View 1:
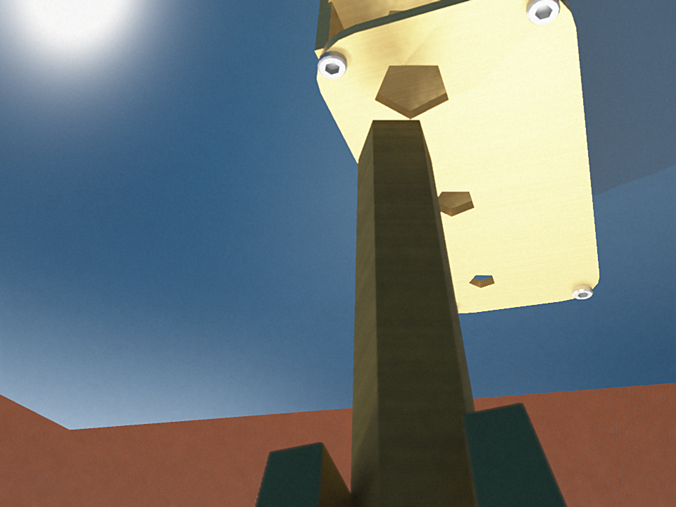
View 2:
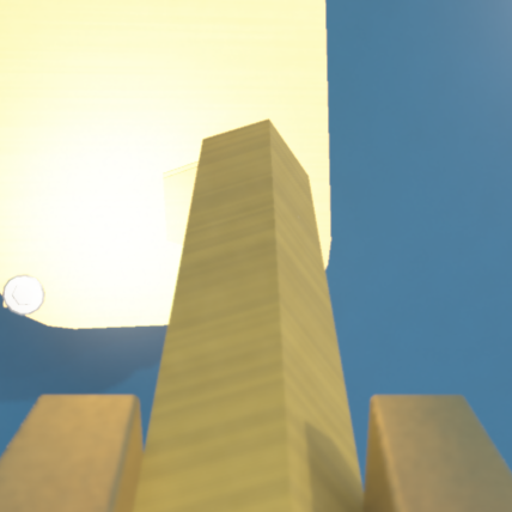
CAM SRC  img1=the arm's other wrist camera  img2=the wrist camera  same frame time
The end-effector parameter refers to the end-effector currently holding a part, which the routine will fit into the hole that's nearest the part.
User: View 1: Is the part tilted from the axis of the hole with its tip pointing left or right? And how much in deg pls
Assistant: left, 2°

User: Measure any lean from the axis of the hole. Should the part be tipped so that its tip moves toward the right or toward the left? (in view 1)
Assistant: Its tip should move toward the right.

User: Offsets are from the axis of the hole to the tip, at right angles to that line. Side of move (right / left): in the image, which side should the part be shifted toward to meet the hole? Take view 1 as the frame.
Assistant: Right

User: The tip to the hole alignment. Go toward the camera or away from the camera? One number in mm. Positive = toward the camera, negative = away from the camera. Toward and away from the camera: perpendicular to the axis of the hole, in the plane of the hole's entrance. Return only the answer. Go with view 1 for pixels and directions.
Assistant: +5.3

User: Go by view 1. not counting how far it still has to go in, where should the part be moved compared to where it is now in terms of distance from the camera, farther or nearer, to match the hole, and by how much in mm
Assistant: nearer, 5.3 mm

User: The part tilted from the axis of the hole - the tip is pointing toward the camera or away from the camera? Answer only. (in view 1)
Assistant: away

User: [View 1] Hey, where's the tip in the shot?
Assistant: (395, 149)

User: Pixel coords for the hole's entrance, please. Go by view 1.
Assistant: (412, 90)

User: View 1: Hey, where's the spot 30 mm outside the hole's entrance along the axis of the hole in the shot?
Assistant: (414, 198)

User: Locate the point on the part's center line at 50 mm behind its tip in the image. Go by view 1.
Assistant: (406, 296)

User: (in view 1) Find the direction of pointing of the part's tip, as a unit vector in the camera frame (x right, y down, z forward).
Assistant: [0.04, -0.58, 0.81]

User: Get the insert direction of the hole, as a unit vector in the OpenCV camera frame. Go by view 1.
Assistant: [0.05, -0.83, 0.55]

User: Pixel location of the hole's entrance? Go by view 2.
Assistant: (209, 206)

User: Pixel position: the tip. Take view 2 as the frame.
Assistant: (250, 174)

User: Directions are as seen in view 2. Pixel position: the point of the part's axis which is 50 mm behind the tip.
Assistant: (249, 317)

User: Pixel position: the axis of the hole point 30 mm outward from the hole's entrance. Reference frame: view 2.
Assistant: (230, 200)

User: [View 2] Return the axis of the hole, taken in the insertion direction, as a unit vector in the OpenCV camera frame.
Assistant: [-0.22, -0.20, 0.96]

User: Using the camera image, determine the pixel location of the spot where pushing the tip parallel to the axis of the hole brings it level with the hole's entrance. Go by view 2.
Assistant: (241, 179)

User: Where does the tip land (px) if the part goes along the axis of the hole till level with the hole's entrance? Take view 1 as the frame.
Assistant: (395, 109)
